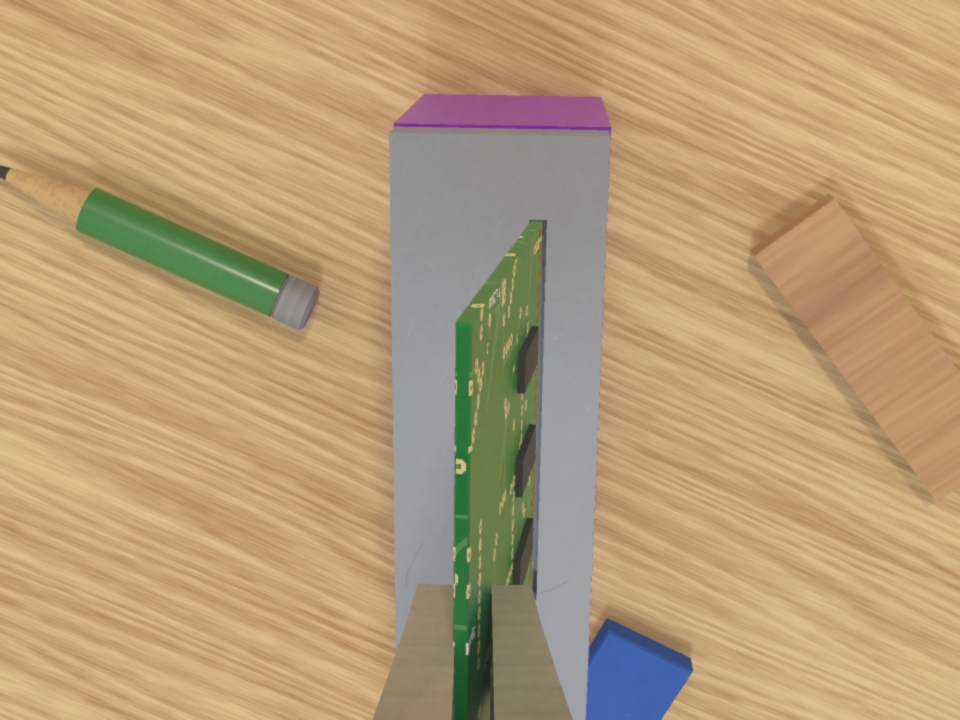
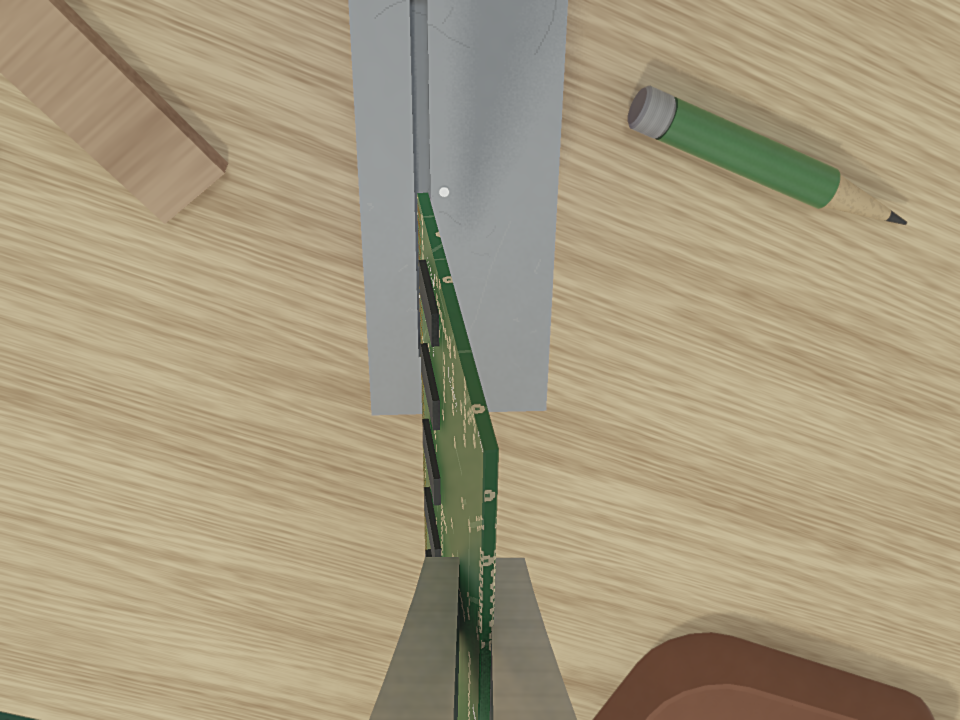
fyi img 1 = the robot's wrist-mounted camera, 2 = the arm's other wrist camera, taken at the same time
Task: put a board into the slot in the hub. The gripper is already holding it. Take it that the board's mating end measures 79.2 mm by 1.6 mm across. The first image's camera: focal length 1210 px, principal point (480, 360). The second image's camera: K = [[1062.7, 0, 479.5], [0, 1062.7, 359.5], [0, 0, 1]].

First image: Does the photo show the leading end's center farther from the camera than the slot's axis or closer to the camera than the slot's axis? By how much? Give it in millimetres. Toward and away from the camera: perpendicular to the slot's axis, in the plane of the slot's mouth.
Closer, 13 mm
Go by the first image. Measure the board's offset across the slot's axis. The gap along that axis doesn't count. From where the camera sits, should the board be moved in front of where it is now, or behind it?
behind
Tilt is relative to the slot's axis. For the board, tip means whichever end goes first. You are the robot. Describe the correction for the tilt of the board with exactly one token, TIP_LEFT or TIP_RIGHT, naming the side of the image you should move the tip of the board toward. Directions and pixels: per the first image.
TIP_LEFT
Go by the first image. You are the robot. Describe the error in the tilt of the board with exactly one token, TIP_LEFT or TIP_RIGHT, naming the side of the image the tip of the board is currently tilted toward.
TIP_RIGHT
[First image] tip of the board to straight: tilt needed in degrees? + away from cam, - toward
-2°
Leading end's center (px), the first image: (529, 484)
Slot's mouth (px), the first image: (533, 419)
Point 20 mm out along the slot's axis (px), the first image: (530, 458)
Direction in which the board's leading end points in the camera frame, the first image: [0.16, -0.27, 0.95]
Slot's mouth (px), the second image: (422, 191)
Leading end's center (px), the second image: (426, 410)
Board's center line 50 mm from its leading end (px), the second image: (473, 647)
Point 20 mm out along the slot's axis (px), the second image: (423, 234)
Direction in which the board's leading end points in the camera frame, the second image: [-0.16, -0.56, 0.81]
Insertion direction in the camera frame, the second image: [-0.06, -0.54, 0.84]
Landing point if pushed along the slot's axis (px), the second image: (421, 246)
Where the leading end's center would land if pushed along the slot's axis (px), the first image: (536, 359)
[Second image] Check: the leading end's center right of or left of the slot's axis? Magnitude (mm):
Left, 1 mm
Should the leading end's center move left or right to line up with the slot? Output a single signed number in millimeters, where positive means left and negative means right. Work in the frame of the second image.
-1
